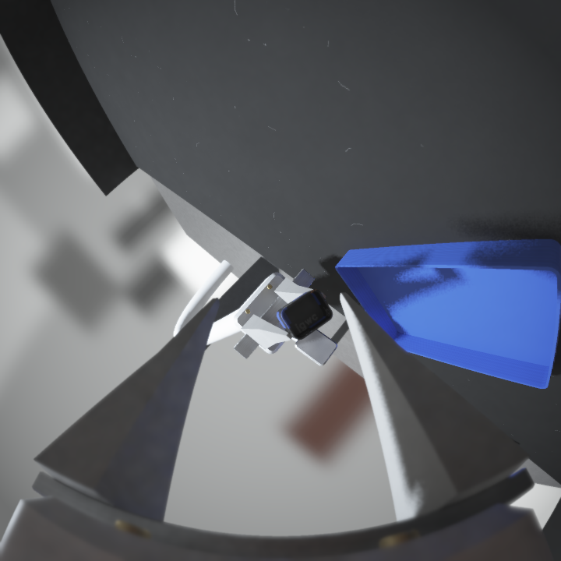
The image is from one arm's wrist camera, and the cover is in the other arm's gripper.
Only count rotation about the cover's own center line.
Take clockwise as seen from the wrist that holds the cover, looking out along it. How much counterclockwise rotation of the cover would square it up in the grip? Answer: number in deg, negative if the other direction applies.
-16
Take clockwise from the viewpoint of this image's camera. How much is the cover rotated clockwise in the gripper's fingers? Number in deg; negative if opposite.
16
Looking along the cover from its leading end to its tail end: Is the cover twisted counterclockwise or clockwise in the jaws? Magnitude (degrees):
clockwise, 16°
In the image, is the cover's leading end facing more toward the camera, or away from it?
toward
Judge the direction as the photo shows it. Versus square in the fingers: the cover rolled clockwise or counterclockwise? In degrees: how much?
clockwise, 16°
